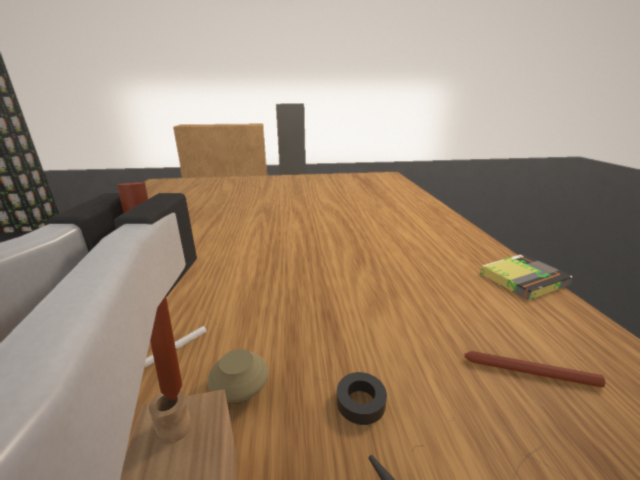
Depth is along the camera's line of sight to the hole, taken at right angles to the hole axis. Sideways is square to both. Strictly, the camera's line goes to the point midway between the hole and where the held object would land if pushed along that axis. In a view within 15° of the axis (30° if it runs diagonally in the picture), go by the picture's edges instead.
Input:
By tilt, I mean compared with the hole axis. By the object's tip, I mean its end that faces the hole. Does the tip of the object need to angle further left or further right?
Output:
Further right
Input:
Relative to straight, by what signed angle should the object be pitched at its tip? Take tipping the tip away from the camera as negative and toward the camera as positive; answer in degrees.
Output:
-8°
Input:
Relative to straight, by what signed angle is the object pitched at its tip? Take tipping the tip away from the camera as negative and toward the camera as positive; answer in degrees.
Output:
+8°
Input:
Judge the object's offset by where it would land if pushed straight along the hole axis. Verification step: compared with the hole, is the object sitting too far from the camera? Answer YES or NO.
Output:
NO
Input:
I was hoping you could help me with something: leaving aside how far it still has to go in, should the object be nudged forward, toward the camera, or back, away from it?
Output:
back
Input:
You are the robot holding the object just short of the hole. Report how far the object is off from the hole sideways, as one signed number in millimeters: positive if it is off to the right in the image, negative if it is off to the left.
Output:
+2.2 mm
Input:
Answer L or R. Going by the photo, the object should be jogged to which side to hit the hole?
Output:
L
